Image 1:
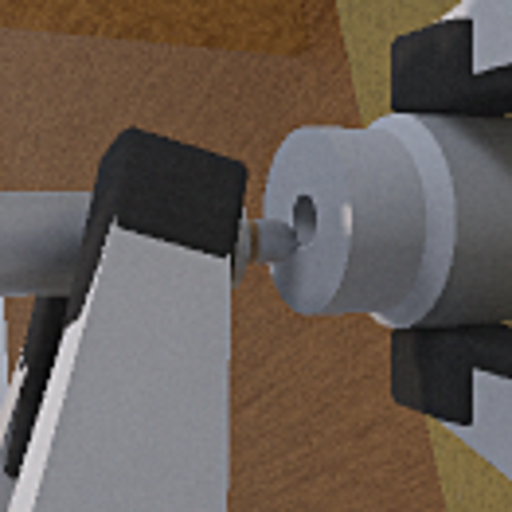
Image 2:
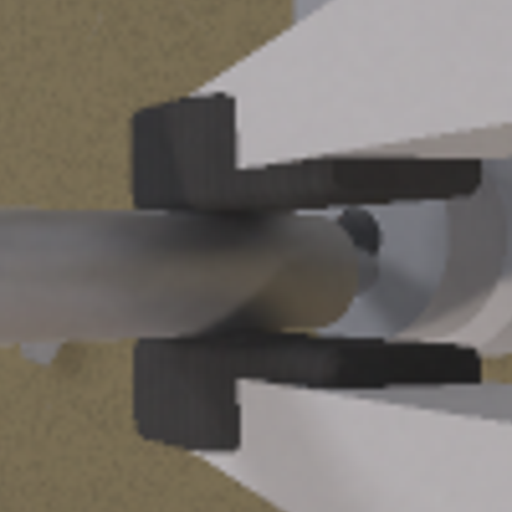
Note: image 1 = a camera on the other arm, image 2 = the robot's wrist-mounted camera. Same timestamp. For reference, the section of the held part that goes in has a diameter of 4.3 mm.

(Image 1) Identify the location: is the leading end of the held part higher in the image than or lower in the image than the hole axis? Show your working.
Leading end at (291, 240), hole at (303, 220)
Gap along the axis ≈ 0.1 mm
Pushed straight in, it lands at (292, 240)
Its miss has a component of 20.1 px down in the image
Scale that way ≈ 10.79 px/mm
Offset = 20.1 / 10.79 = 1.9 mm
Answer: Lower
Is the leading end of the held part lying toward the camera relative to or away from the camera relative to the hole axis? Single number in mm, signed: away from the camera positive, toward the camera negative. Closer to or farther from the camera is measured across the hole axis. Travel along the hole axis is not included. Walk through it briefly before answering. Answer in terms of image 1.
Image 1: leading end at (291, 240), hole at (303, 220)
Image 2: leading end at (365, 271), hole at (354, 238)
Let g be the gap along the axis, d the offset away from image 1's camera, and s the offset downward in image 1
s ≈ 1.9 mm
In image 1 it looks 1.1 mm out along the axis: 0.89 g + 0.46 d = 1.1
In image 2 it looks 2.6 mm across the axis (down is positive): 0.96 d + 0.27 s = 2.6
Solving: g = 0.1 mm, d = 2.2 mm
Answer: +2.2
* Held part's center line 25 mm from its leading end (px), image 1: (29, 243)
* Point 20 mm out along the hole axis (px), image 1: (94, 221)
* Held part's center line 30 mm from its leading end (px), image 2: (78, 275)
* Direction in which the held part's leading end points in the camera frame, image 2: [0.83, -0.02, 0.55]
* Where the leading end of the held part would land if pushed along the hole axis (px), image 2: (366, 271)
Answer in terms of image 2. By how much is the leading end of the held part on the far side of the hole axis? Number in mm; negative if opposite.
-1.2
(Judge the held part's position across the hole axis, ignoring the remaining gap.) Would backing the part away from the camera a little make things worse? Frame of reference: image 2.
No
